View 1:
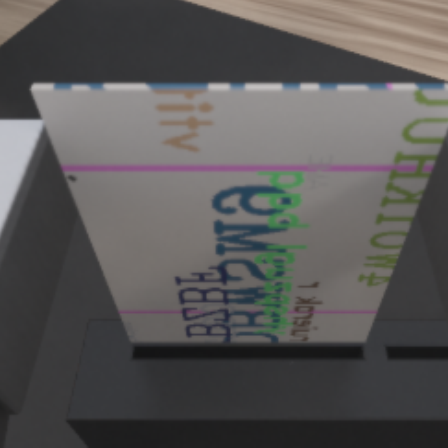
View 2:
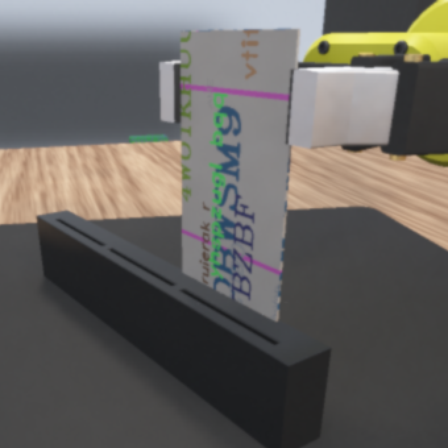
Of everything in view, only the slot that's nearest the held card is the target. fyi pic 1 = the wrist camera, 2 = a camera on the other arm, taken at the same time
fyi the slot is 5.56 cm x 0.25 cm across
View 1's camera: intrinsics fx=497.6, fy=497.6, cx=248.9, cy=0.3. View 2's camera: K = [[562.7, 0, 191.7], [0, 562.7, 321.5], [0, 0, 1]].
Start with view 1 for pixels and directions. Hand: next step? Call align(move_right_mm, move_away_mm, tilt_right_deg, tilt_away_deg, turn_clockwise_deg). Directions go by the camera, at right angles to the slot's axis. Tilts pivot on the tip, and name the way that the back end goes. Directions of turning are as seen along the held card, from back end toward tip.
align(0.0, 0.0, 0, 0, 0)
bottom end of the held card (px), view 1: (248, 340)
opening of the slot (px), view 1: (247, 352)
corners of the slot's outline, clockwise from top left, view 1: (133, 346), (362, 346), (364, 357), (131, 358)
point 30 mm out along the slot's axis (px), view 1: (247, 299)
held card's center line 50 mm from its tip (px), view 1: (247, 230)
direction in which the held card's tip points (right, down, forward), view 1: [0.00, 0.79, 0.61]
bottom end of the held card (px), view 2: (225, 294)
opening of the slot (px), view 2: (225, 313)
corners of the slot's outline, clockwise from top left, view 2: (179, 290), (184, 288), (279, 342), (274, 344)
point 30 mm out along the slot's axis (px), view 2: (227, 236)
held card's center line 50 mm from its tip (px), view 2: (229, 154)
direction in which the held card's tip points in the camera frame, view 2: [0.00, 0.89, 0.45]
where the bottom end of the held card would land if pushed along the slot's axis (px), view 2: (225, 313)
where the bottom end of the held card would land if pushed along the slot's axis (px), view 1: (248, 352)
